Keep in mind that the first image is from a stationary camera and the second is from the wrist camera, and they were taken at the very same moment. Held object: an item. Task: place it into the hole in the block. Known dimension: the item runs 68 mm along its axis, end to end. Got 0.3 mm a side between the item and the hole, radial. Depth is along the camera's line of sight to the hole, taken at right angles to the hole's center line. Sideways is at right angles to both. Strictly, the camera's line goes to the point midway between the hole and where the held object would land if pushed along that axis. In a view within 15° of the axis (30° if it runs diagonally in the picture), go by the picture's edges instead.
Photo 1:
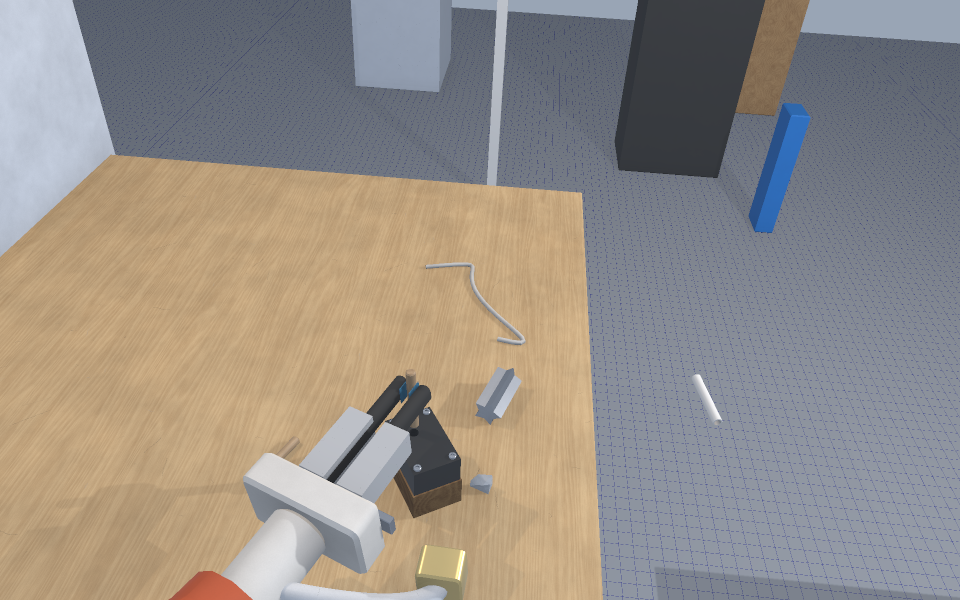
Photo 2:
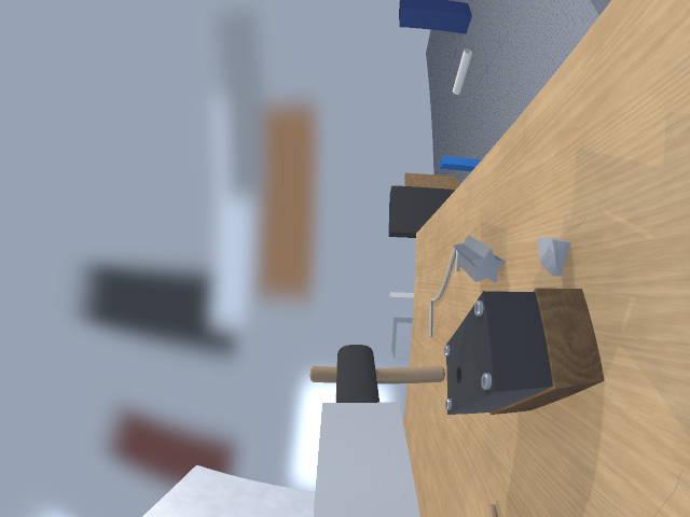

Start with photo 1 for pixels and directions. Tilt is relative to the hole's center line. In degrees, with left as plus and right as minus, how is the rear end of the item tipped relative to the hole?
+2°
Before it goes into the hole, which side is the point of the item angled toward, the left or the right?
It's angled toward the right.
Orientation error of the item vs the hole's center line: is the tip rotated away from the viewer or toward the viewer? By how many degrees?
away, 4°
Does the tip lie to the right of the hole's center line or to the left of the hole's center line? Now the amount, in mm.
right, 0.6 mm
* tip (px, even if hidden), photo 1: [414, 424]
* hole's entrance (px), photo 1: [413, 432]
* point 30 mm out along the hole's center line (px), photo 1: [413, 408]
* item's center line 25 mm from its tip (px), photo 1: [412, 406]
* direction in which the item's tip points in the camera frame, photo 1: [-0.01, 0.75, 0.66]
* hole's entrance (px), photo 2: [458, 375]
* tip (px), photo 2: [443, 374]
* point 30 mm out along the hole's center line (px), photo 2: [402, 375]
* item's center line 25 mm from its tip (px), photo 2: [395, 375]
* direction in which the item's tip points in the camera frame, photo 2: [1.00, 0.02, -0.02]
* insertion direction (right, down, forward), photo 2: [1.00, 0.05, -0.09]
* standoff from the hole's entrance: 8.2 mm
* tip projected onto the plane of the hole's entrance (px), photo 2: [458, 373]
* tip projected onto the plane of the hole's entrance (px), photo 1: [414, 431]
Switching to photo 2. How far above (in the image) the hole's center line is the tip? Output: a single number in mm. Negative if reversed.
0.8
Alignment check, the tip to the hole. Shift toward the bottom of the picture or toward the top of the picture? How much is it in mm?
down, 0.8 mm
